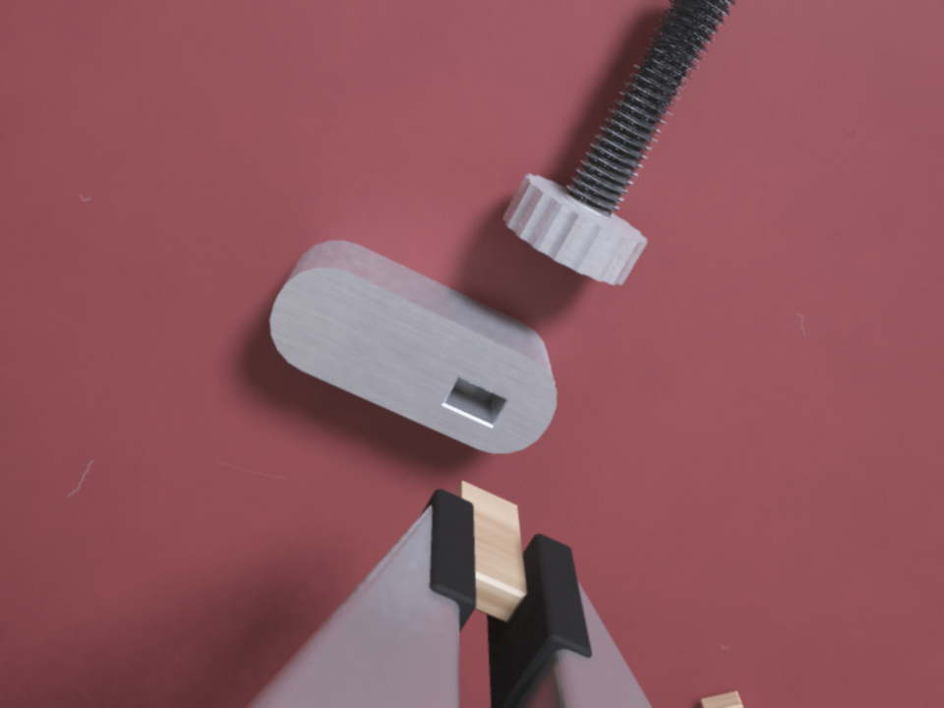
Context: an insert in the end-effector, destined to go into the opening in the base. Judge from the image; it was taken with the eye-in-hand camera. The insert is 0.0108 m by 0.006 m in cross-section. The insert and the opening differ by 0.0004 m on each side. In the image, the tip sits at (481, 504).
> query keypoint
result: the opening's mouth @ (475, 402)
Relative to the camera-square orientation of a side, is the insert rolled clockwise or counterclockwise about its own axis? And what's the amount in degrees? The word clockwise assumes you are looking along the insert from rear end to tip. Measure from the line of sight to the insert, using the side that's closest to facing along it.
30 deg clockwise
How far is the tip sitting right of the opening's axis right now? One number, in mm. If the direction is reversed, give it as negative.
0.3
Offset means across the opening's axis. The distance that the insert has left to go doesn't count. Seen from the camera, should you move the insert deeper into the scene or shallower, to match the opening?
Shallower
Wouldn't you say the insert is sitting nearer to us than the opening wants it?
No
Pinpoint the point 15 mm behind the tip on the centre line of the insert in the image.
(483, 553)
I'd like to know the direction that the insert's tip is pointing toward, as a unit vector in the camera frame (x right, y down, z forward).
[-0.01, -0.37, 0.93]
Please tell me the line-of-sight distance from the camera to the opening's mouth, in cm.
20.1 cm
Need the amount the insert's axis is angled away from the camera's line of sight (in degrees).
31
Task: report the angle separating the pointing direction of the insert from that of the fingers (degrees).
0
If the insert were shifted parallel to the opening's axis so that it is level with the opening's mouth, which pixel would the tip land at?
(477, 406)
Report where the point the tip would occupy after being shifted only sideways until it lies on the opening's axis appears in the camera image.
(479, 499)
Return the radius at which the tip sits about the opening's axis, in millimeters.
1.1
